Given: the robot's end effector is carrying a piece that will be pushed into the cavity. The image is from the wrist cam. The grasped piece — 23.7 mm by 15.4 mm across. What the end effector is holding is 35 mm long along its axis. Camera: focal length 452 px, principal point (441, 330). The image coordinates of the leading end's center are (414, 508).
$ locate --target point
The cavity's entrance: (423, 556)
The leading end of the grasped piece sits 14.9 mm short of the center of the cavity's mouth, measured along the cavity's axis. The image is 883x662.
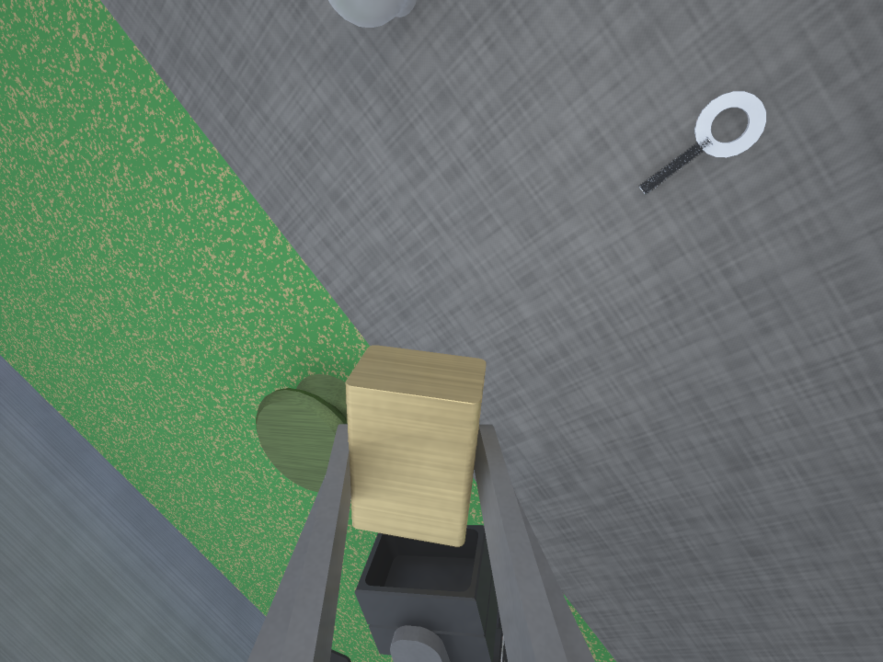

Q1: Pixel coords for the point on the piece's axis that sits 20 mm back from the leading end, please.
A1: (417, 436)

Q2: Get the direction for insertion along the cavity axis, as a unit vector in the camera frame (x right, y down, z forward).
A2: [0.19, 0.90, 0.40]

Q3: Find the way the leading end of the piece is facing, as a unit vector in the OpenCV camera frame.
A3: [-0.06, 0.89, 0.45]

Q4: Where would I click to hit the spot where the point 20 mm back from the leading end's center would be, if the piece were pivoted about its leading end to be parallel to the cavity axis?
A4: (392, 435)

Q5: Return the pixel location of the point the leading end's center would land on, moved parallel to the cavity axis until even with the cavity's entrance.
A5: (428, 555)

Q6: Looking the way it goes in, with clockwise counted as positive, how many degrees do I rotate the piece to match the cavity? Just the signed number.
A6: +2.6

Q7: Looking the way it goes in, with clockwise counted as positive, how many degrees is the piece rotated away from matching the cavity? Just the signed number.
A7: -2.6

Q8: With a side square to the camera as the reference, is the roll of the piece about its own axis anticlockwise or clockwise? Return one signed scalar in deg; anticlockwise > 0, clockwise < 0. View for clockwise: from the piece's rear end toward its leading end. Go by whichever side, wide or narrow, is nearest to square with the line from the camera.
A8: -10.5

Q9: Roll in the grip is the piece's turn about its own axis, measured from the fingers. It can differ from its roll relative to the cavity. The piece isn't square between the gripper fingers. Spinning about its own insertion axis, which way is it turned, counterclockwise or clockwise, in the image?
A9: clockwise

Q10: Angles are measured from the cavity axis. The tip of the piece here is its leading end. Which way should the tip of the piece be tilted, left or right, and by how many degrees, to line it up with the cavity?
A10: Right, 13.0 degrees

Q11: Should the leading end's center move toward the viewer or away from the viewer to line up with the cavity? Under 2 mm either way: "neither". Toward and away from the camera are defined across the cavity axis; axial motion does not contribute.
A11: neither

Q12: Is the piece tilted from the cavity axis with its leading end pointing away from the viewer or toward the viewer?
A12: away

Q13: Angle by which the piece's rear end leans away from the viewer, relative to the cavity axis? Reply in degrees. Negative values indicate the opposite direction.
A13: -6.6
